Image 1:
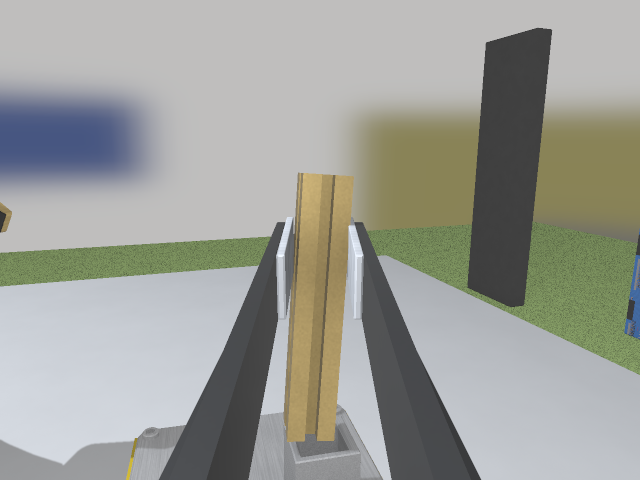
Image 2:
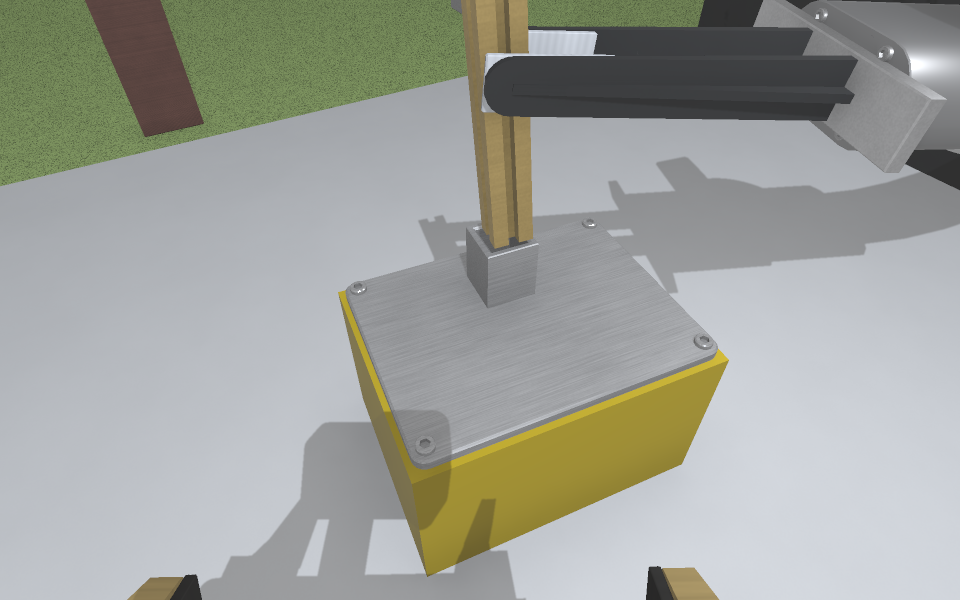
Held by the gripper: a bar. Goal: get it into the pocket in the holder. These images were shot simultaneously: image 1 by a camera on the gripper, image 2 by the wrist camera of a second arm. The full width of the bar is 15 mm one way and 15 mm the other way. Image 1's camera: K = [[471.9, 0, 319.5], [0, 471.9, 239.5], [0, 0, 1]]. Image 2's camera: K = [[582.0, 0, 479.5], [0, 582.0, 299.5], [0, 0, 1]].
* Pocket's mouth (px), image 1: [320, 437]
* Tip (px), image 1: [307, 428]
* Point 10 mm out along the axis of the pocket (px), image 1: [320, 410]
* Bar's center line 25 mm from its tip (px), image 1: [312, 356]
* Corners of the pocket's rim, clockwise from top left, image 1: [293, 427], [336, 421], [349, 448], [302, 455]
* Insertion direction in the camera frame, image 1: [-0.01, 0.98, 0.20]
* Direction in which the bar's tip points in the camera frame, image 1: [-0.07, 0.99, 0.14]
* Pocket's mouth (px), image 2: [501, 234]
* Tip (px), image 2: [507, 232]
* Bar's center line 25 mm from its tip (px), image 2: [503, 173]
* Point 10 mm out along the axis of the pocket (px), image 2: [502, 213]
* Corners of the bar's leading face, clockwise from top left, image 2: [481, 227], [518, 218], [533, 238], [494, 248]
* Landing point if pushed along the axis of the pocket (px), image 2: [506, 241]
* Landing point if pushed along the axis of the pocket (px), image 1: [307, 439]
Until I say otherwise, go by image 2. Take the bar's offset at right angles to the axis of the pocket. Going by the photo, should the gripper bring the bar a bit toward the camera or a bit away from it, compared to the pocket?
A bit away from the camera, 4 mm.
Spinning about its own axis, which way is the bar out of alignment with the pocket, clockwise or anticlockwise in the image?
It's out clockwise.
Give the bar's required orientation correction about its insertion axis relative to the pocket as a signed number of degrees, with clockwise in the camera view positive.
-5.6°
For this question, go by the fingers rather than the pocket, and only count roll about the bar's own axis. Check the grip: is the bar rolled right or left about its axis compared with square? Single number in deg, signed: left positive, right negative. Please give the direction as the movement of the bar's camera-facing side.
-8.8
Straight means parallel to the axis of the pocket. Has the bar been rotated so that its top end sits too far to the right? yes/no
no
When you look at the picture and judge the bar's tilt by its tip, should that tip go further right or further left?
The tip should go further left.
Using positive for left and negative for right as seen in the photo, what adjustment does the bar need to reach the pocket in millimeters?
+2 mm
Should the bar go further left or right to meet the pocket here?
left
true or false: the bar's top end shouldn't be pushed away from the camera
true
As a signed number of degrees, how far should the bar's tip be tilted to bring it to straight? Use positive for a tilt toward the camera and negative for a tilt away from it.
-2.3°
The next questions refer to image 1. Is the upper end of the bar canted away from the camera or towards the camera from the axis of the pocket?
Away
